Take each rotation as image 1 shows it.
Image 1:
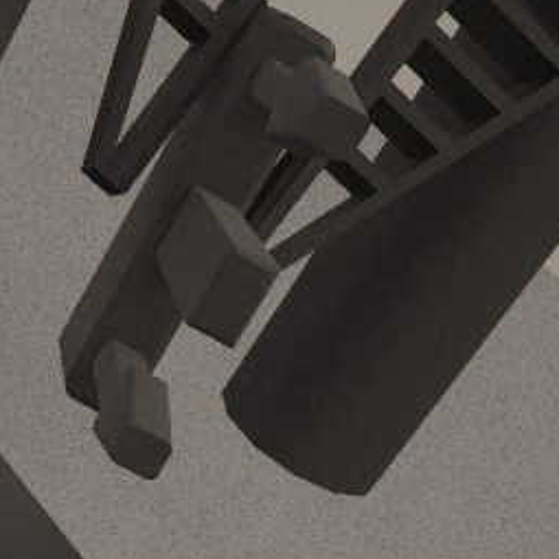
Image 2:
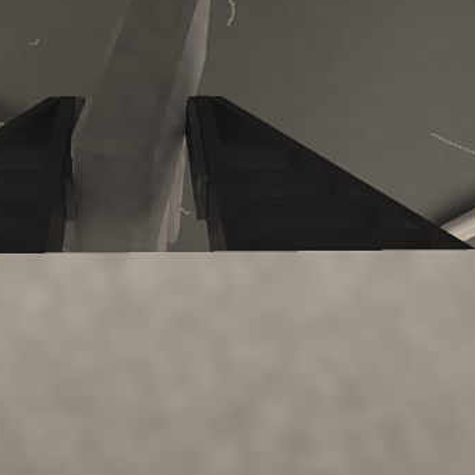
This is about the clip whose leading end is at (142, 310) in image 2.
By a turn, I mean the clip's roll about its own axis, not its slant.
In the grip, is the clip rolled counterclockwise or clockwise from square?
counterclockwise
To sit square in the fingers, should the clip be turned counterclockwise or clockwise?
clockwise
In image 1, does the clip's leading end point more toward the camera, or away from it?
toward
